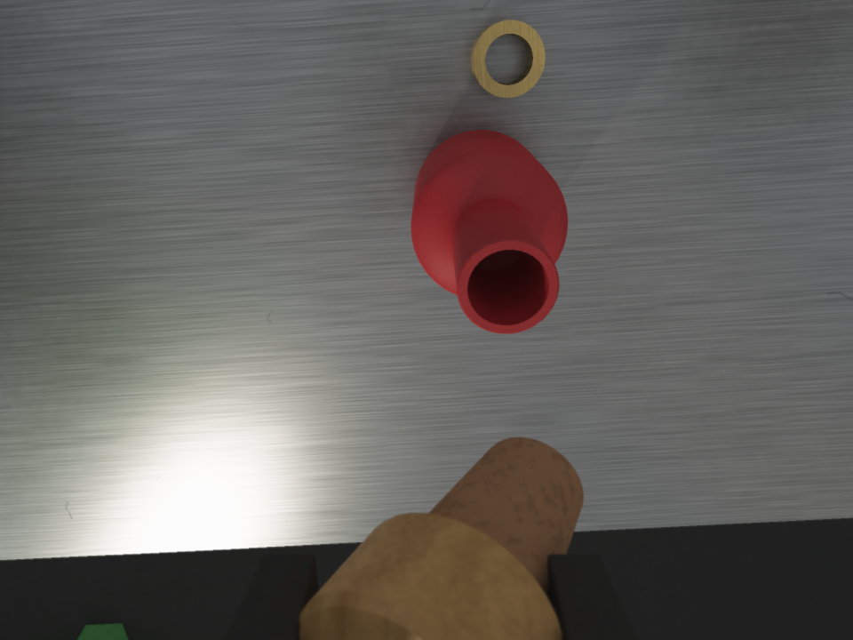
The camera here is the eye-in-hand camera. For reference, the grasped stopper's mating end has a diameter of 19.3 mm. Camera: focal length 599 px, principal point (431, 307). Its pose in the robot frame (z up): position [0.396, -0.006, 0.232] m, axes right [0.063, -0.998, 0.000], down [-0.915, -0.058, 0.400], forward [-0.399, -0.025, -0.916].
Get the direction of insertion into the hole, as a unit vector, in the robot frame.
[0.00, 0.00, -1.00]
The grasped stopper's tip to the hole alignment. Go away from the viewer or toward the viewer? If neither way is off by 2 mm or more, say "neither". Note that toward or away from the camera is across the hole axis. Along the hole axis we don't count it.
Toward
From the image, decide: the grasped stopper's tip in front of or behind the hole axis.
Behind
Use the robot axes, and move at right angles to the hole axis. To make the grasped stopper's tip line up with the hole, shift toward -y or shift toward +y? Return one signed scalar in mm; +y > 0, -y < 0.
-2
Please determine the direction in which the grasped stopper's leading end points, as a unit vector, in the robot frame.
[-0.01, -0.48, -0.88]
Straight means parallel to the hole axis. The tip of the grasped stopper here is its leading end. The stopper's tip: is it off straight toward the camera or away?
Away, by 11°.
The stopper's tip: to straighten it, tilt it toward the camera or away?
Toward, by 11°.
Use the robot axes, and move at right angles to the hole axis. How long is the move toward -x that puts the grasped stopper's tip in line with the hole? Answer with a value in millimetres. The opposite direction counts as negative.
-9
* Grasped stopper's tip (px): (530, 484)
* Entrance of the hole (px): (508, 288)
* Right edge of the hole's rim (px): (548, 277)
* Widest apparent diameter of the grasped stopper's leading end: 111 px
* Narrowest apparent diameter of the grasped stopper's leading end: 81 px
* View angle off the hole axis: 23 deg
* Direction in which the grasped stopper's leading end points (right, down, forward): [0.48, -0.32, 0.82]
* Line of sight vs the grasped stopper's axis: 40 deg
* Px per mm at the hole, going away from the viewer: 3.8
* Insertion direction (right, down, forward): [0.00, -0.40, 0.92]
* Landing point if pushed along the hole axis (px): (494, 322)
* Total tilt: 29 deg
